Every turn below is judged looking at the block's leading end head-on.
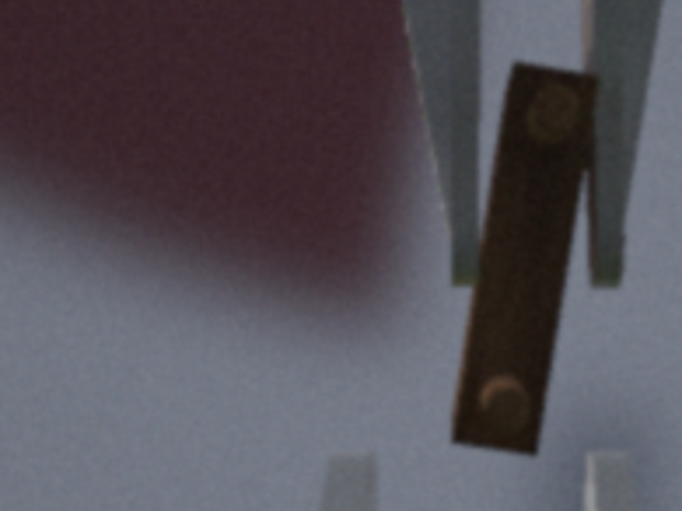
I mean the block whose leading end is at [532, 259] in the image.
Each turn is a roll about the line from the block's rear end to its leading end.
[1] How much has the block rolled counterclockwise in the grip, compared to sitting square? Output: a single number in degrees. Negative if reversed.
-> -9
